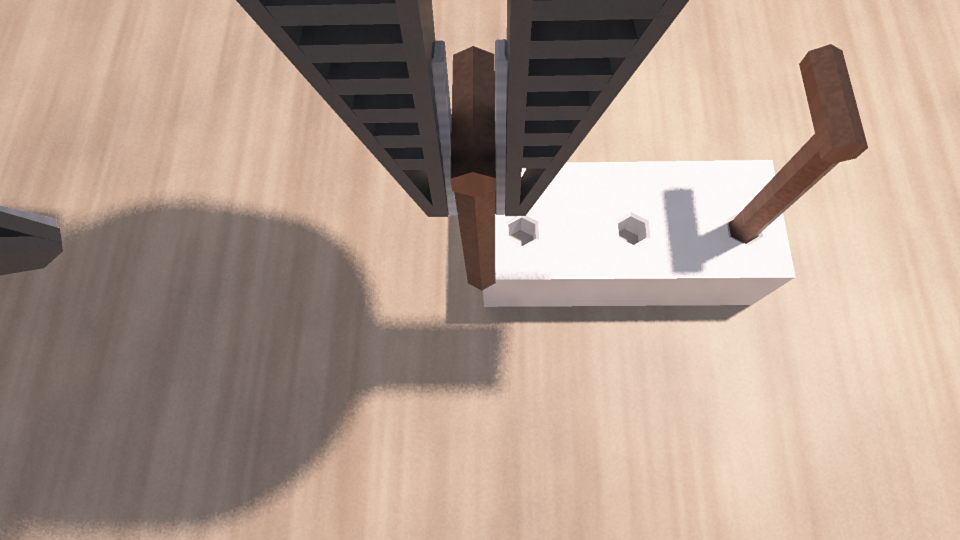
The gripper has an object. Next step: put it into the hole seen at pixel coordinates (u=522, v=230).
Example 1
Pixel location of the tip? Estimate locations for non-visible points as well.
[481, 276]
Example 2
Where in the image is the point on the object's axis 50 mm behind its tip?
[474, 170]
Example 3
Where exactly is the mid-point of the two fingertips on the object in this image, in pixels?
[476, 206]
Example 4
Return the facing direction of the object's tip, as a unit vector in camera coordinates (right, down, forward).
[0.03, 0.34, 0.94]
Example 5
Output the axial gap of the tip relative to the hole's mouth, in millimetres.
10.7 mm
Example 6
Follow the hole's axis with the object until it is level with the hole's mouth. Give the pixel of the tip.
[482, 289]
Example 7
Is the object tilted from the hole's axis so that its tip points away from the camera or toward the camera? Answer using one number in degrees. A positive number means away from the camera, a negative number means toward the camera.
0
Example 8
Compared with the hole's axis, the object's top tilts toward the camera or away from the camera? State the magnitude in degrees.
0°
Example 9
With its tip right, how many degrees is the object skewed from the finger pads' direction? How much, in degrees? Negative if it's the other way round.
0
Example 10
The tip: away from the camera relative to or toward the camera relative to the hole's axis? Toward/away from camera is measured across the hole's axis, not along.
Toward
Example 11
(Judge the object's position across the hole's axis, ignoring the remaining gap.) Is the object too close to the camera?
Yes.
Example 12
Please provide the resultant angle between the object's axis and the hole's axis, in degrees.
0°
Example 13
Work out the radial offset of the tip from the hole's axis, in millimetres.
19.5 mm
